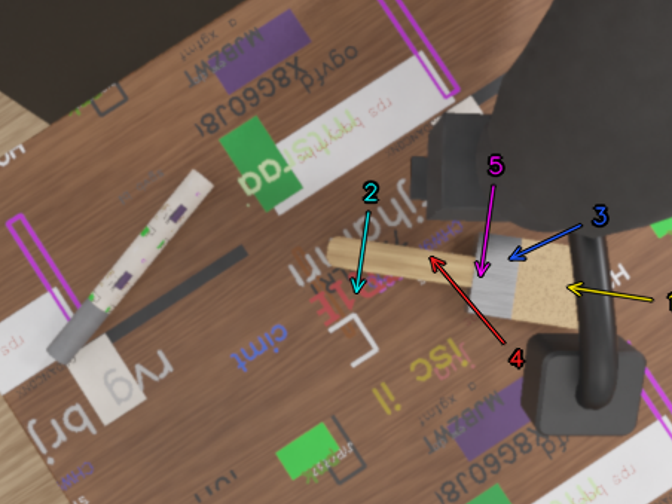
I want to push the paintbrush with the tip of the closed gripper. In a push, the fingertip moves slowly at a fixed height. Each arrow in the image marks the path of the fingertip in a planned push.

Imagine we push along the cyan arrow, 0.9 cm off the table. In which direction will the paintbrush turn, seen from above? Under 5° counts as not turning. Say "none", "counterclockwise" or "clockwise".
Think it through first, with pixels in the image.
The push goes from [368, 212] to [356, 291].
In the image, it goes mostly down.
The center of mass is at [481, 274].
The push's line passes left of the center of mass.
Pushing down, left of the center of mass, turns it counterclockwise.
Answer: counterclockwise
